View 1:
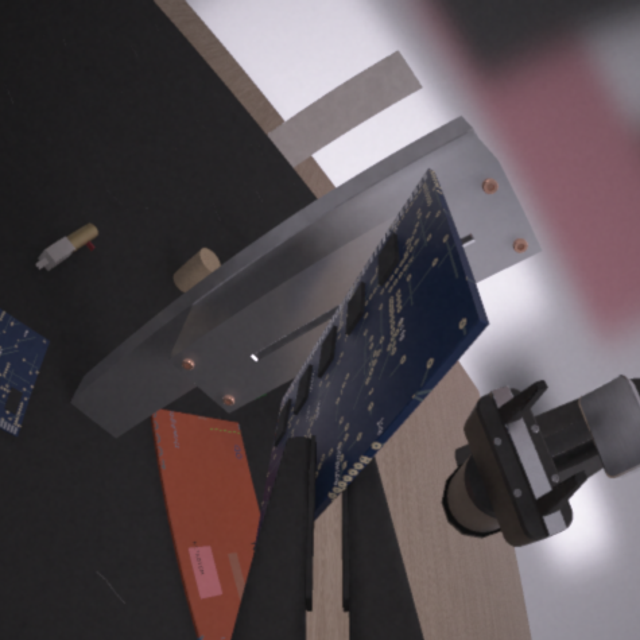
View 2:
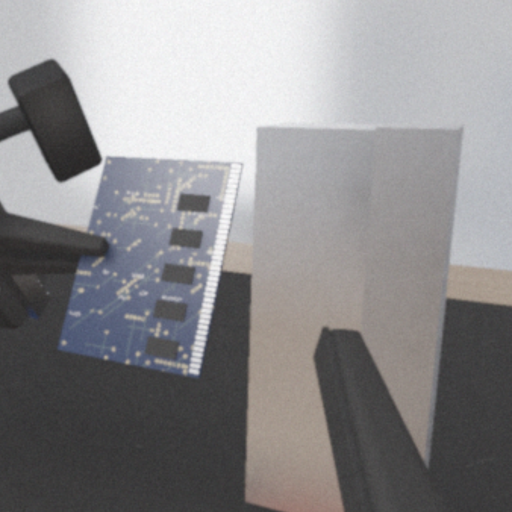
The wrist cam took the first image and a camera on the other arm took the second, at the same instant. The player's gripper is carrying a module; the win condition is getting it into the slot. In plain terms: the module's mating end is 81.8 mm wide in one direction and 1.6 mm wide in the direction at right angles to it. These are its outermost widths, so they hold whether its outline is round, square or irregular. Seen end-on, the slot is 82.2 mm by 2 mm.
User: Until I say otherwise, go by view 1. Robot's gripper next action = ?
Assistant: Turn the module 28° clockwise, as seen from its tail end. Move the module 2.4 mm right and 13.5 mm away from the camera. Then push it straight in.

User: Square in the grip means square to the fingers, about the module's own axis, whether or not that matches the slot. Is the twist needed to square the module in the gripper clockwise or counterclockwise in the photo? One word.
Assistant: counterclockwise

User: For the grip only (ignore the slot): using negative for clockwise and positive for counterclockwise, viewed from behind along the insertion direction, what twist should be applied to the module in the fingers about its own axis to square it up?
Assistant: 25°
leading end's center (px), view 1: [345, 301]
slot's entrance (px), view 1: [353, 301]
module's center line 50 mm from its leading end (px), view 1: [332, 449]
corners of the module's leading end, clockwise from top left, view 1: [424, 174], [430, 177], [288, 398], [284, 396]
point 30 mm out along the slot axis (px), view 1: [352, 364]
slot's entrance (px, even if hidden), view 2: [265, 299]
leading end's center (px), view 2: [222, 267]
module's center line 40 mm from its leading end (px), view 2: [128, 255]
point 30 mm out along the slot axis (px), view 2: [185, 288]
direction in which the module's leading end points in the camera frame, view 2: [0.90, 0.11, -0.42]
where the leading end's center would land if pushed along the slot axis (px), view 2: [277, 273]
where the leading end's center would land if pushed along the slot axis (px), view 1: [347, 262]

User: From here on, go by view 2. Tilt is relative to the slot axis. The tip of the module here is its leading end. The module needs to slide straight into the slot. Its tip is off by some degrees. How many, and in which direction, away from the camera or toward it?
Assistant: 2 degrees, toward the camera.

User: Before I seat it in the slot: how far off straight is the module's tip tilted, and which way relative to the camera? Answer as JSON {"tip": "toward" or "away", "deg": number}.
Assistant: {"tip": "toward", "deg": 2}
